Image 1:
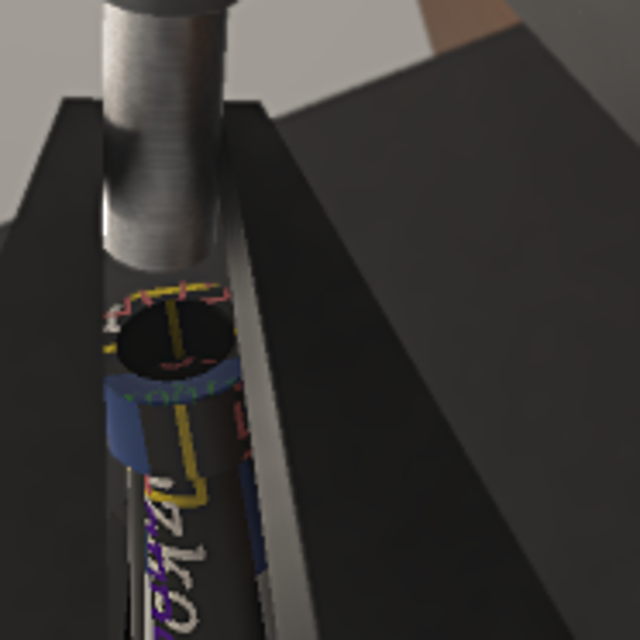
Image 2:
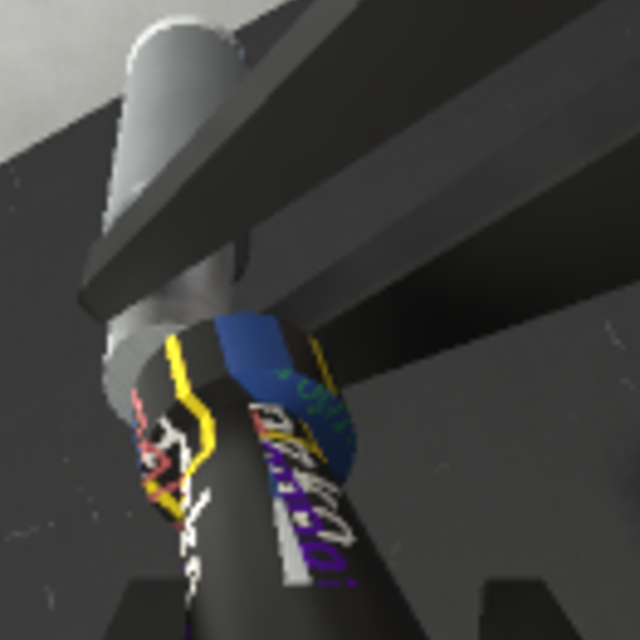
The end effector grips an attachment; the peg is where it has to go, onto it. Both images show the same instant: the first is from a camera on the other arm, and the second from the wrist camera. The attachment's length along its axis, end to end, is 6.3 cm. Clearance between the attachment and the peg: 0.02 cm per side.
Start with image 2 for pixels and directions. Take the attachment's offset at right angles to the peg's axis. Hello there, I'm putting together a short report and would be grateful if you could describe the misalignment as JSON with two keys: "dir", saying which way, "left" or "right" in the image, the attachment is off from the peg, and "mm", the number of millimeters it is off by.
{"dir": "right", "mm": 7.5}

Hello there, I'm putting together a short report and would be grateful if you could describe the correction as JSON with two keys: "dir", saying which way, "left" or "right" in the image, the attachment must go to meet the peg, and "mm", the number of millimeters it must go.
{"dir": "left", "mm": 7.5}

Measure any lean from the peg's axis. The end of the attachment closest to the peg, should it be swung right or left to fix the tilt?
It should be swung right.

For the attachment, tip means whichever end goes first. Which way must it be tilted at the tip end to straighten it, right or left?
right

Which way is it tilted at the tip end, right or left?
left

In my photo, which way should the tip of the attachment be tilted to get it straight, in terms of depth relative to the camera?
Away from the camera

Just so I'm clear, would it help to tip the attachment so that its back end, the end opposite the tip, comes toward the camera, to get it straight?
Yes

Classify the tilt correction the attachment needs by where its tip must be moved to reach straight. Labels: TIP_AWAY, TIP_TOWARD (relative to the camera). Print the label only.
TIP_AWAY

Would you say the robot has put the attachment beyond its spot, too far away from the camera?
No
